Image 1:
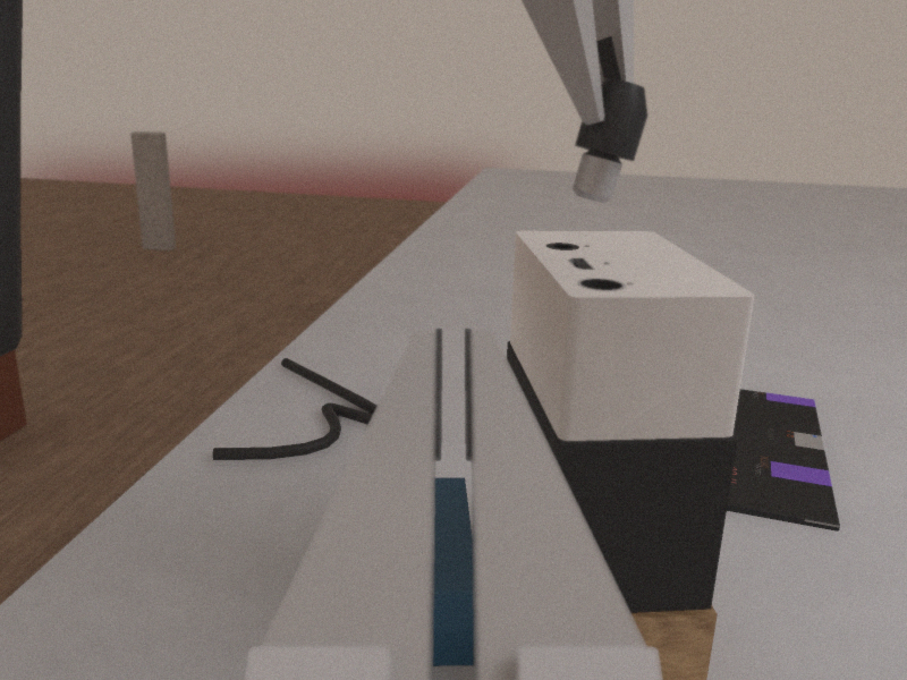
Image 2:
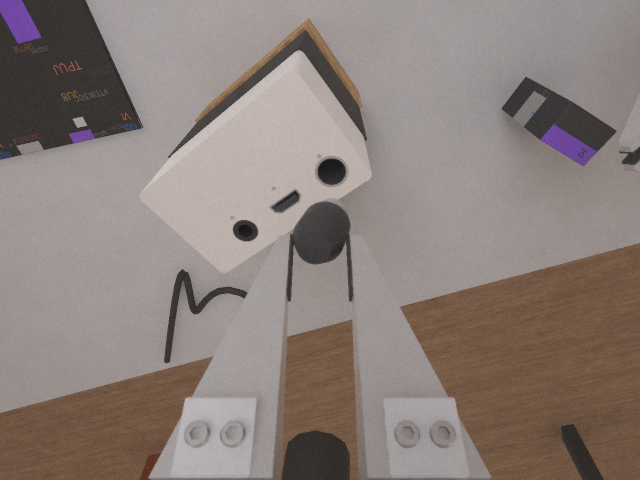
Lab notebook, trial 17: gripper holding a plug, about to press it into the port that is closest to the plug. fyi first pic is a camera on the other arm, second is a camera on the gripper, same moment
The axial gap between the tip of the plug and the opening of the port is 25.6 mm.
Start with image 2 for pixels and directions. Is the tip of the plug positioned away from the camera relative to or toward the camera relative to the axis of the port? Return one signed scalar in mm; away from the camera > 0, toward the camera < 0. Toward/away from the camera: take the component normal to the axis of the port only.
+5.6
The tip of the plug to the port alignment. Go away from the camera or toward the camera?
Toward
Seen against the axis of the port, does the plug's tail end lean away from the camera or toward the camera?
Toward
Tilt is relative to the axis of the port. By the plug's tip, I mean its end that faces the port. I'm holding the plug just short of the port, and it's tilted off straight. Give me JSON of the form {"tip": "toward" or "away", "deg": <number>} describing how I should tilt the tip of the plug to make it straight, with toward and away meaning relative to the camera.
{"tip": "toward", "deg": 8.8}
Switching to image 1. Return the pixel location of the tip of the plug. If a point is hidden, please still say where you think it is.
[590, 199]
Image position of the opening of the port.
[601, 284]
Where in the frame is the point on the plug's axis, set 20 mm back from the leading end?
[610, 132]
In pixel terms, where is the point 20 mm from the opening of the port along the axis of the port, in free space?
[607, 220]
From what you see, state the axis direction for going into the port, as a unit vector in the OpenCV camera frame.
[-0.03, 0.94, 0.33]
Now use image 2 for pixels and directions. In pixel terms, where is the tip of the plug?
[333, 211]
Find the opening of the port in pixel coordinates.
[331, 171]
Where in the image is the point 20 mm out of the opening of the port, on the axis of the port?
[332, 192]
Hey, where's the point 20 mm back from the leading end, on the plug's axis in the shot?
[322, 231]
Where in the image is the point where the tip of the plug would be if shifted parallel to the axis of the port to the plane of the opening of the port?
[332, 183]
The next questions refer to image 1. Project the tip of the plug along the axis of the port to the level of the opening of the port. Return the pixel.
[583, 281]
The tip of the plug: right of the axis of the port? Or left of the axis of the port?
Left
